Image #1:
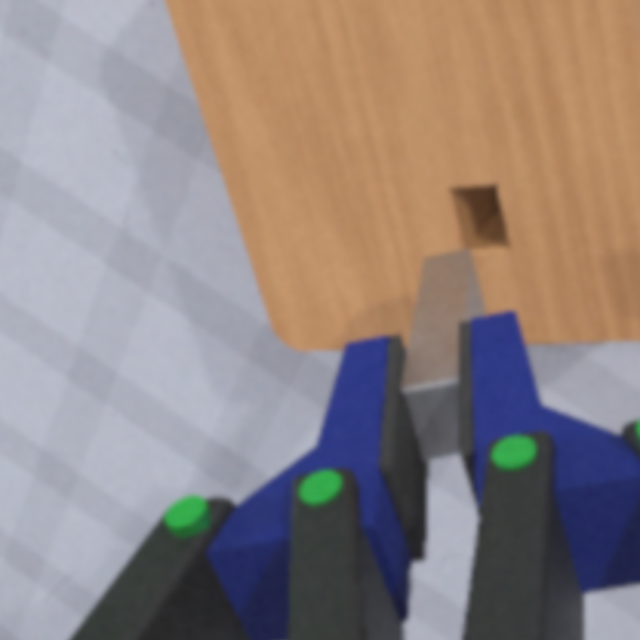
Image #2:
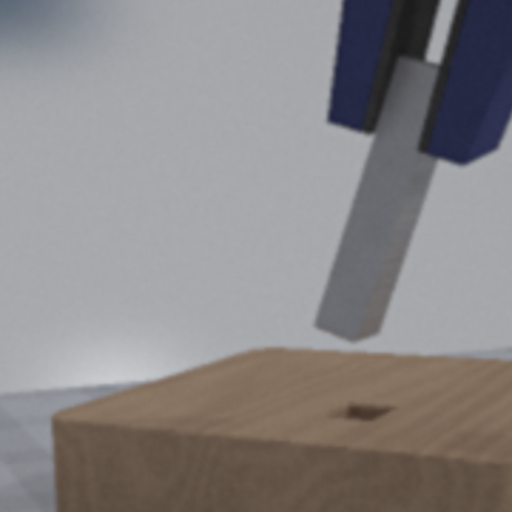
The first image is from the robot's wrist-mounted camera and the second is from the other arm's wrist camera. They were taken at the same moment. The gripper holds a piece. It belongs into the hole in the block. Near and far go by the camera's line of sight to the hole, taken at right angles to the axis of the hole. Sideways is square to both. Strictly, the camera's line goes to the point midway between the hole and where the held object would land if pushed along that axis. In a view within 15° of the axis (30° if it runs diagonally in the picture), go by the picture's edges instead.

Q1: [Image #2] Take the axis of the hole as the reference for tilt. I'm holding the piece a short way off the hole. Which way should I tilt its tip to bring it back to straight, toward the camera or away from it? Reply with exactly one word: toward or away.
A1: toward

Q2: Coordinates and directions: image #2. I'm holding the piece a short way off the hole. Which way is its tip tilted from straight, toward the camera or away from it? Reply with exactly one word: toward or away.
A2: away

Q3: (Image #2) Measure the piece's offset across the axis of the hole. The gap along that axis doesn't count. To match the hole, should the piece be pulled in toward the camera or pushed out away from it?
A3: Pushed out

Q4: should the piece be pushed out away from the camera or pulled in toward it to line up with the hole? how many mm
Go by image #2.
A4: pushed out away from the camera, 4.2 mm

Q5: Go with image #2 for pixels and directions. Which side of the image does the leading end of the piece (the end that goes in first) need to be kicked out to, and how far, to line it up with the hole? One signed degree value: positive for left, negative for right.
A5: -18°

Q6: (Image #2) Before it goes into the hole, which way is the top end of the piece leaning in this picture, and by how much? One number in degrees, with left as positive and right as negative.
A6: -18°

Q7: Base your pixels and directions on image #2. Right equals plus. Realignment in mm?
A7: 2.1 mm

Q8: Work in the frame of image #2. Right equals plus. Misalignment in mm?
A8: -2.1 mm

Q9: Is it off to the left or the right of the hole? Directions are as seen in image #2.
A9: left
